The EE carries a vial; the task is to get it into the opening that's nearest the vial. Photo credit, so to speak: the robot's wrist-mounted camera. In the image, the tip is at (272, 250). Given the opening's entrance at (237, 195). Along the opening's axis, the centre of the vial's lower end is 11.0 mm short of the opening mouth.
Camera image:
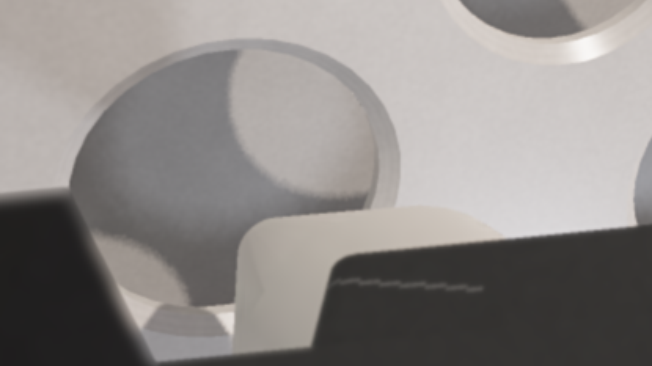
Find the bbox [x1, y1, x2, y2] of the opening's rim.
[72, 56, 384, 322]
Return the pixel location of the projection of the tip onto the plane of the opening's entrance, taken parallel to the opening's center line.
(238, 192)
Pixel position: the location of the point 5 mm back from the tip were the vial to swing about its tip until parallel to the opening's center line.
(290, 279)
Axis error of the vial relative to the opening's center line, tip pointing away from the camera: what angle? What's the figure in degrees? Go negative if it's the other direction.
5
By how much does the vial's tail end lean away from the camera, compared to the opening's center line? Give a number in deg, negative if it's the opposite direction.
-5
